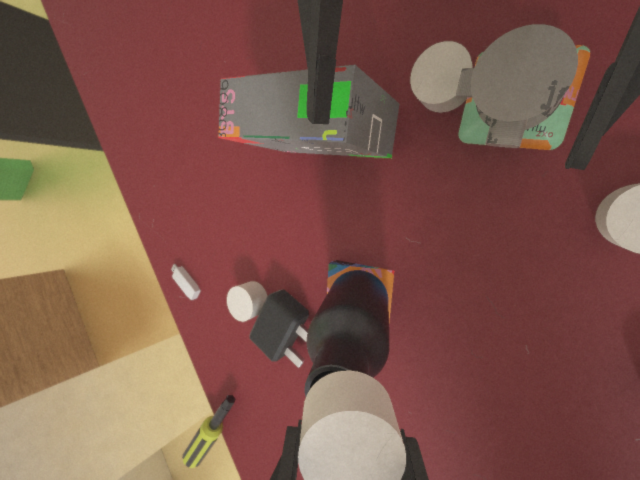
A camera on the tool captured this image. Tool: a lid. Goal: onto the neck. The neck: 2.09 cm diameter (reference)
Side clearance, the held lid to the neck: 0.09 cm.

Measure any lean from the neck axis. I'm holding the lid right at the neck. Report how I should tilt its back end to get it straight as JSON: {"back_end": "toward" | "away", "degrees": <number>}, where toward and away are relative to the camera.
{"back_end": "away", "degrees": 2}

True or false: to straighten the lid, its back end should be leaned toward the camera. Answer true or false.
false

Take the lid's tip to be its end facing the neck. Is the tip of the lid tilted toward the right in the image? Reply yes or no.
no

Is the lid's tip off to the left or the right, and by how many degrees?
The left, 10°

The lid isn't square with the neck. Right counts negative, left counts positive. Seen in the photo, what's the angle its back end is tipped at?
-10°

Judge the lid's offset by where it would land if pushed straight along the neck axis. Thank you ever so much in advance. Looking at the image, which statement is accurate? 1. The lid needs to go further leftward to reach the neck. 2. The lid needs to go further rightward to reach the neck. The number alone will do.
1

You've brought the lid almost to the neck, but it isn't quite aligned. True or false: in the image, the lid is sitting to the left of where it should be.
False
